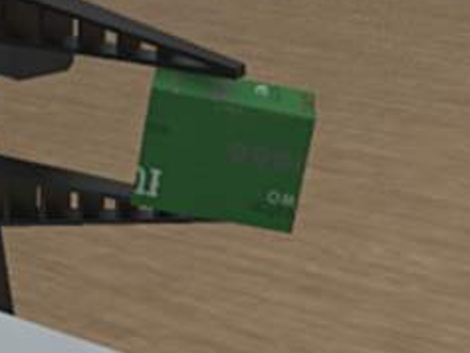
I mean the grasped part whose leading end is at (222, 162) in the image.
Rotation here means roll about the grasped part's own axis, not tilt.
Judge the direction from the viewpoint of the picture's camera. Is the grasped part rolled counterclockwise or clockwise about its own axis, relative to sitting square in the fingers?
Clockwise
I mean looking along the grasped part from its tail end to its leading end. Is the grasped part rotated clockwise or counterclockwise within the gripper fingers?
Counterclockwise
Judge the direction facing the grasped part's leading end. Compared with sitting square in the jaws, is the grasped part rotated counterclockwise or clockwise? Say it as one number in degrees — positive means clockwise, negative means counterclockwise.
8
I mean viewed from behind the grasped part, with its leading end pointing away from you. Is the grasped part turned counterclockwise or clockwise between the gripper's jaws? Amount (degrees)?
8 deg counterclockwise
